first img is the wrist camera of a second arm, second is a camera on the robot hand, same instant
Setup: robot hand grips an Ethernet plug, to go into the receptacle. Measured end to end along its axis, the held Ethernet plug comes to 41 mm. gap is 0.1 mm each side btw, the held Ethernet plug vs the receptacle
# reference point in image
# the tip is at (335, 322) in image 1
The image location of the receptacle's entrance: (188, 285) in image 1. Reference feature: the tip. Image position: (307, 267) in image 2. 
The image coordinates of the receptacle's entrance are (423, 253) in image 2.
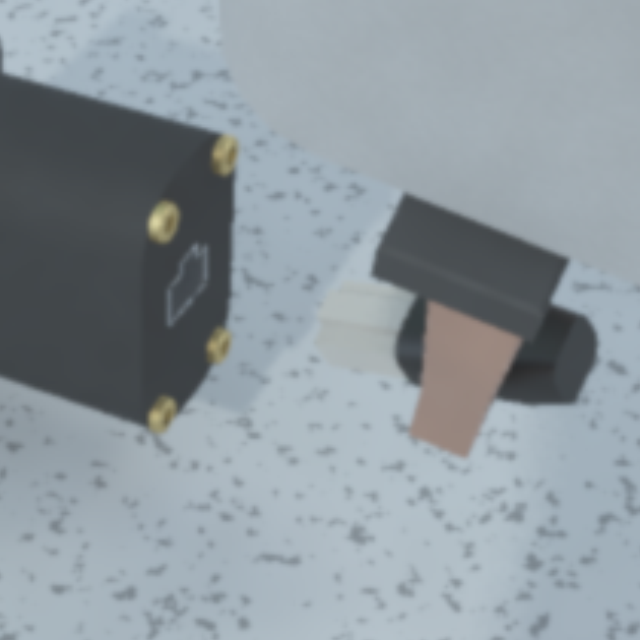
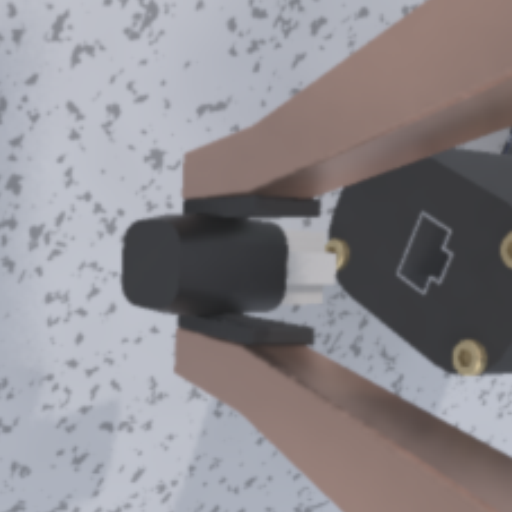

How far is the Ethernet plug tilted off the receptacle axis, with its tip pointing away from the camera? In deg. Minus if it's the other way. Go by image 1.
16
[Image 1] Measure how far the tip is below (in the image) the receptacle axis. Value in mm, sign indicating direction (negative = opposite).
-1.2
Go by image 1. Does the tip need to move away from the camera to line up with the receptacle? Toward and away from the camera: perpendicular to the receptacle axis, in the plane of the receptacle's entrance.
no
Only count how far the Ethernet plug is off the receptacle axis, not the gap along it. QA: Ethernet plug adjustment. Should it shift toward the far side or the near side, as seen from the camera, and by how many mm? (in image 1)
Near side, 5.0 mm
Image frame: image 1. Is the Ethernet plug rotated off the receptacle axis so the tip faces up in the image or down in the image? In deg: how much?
down, 7°
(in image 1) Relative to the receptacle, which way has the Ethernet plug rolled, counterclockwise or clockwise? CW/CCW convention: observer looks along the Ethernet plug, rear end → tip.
counterclockwise
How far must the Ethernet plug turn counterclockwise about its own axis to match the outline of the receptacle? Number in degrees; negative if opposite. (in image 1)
-26
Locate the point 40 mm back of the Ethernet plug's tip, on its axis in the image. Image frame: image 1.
(572, 359)
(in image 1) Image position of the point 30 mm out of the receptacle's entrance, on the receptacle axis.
(364, 340)
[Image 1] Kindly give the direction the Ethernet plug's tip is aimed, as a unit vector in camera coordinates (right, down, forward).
[-0.74, -0.21, 0.63]
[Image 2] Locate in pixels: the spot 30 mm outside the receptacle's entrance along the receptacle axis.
(293, 247)
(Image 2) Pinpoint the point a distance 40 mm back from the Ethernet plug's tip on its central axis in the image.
(152, 263)
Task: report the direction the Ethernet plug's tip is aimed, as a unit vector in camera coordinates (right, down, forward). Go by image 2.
[0.61, 0.01, 0.79]
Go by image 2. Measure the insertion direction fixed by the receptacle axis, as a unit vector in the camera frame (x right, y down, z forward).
[0.82, 0.02, 0.57]
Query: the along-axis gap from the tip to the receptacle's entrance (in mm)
23.3 mm
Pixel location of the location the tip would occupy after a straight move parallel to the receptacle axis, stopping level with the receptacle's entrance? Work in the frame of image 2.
(405, 270)
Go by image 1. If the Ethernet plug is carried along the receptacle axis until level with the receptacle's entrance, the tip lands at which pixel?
(201, 281)
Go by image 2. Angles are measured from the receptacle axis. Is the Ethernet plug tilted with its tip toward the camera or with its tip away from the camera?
It's tilted 17° with its tip away from the camera.
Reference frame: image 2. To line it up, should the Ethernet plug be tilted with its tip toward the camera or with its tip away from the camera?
Tilt it 17° with its tip toward the camera.
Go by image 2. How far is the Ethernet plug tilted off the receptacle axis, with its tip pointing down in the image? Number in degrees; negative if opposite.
0
